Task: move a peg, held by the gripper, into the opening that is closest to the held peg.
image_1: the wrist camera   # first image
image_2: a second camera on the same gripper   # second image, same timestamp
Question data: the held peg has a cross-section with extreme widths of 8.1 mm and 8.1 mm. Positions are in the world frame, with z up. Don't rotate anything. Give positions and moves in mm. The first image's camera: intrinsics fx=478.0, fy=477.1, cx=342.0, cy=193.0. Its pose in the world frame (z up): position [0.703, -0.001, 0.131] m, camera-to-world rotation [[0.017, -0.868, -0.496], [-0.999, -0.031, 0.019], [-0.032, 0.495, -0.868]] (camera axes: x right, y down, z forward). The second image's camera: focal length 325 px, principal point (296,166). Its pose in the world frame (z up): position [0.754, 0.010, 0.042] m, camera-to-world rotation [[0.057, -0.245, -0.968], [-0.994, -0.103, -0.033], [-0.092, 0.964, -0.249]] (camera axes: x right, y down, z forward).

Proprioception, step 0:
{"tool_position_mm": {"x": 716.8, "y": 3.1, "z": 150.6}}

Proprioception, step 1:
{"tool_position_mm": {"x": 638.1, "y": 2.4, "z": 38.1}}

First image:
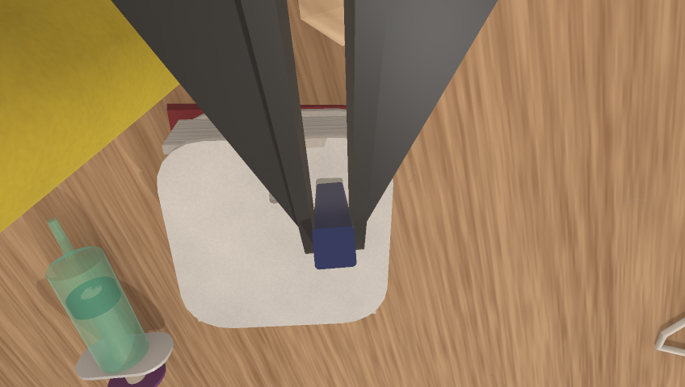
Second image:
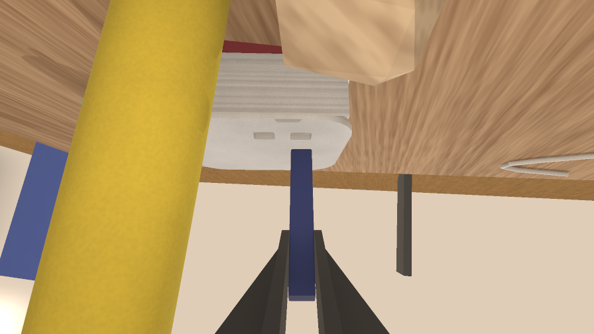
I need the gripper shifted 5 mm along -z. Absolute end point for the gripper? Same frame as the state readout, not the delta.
{"x": 638.1, "y": 2.4, "z": 33.1}
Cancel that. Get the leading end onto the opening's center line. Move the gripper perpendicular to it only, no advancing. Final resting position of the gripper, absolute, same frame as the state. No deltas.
{"x": 635.3, "y": 2.3, "z": 38.1}
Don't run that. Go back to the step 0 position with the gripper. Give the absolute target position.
{"x": 716.8, "y": 3.1, "z": 150.6}
